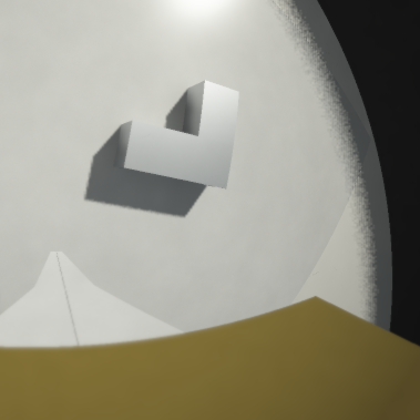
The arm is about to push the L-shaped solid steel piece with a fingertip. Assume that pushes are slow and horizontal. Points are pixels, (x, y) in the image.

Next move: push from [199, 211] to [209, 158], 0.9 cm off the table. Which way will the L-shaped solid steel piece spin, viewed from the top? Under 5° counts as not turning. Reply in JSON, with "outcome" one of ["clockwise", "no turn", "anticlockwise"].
{"outcome": "anticlockwise"}

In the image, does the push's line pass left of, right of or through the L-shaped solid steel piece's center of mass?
Right of it

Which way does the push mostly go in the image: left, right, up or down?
up
